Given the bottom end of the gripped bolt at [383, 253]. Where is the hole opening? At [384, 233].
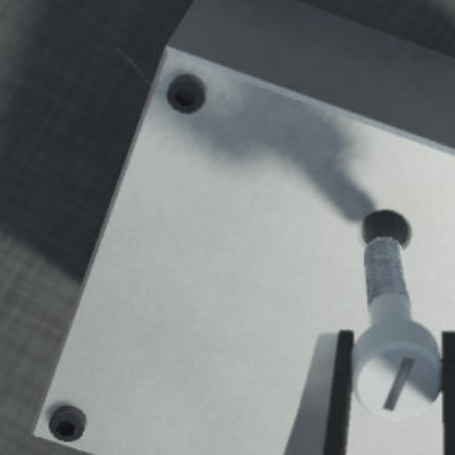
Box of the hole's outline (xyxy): [360, 211, 408, 254]
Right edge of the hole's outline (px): [408, 234]
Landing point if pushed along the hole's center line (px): [384, 230]
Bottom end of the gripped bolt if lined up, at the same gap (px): [383, 256]
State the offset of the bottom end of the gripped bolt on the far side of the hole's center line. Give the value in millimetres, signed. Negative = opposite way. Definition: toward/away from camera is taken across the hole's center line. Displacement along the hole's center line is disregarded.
-0.5
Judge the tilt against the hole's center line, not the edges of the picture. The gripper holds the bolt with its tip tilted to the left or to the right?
The tip is tilted to the left.
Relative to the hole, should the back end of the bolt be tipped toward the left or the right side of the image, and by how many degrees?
Toward the left side, 6 degrees
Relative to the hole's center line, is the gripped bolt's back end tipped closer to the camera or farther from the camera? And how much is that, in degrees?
0 degrees
